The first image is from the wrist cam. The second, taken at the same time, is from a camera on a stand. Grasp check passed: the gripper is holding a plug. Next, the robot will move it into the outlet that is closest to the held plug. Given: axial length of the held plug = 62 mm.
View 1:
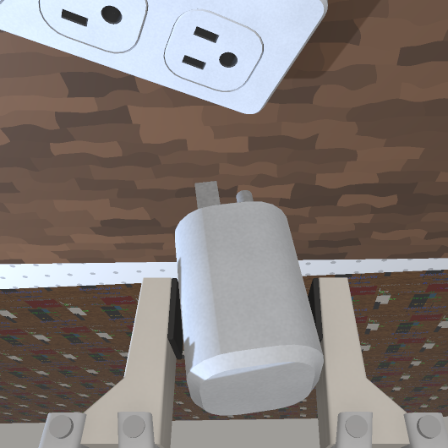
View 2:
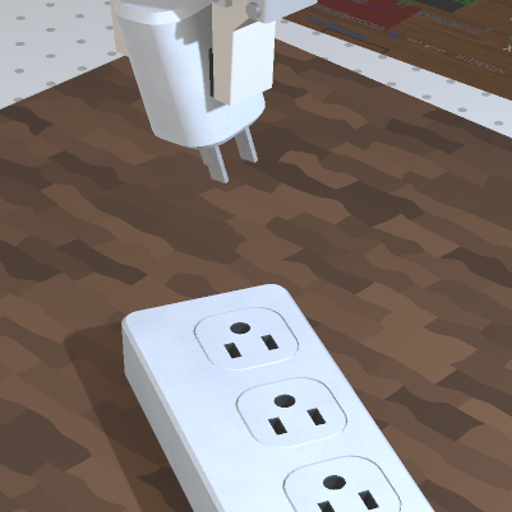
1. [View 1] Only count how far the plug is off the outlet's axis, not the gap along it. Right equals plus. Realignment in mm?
-5.2 mm
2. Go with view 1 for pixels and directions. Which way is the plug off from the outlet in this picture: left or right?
right
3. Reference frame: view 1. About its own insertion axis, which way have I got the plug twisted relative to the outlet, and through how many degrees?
Counterclockwise, through 25 degrees.
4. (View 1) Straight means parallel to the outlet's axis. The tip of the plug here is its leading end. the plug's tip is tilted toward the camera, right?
no
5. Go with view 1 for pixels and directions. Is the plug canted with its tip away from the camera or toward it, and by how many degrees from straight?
Tip away from the camera, 11°
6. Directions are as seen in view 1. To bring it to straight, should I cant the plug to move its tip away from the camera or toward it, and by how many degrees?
Tip toward the camera, 11°
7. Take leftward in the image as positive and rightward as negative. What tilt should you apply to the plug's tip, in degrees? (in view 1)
-8°
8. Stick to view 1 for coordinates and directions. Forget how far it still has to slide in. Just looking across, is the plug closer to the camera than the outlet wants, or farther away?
closer
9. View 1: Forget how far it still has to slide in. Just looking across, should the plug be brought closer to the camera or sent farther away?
farther away
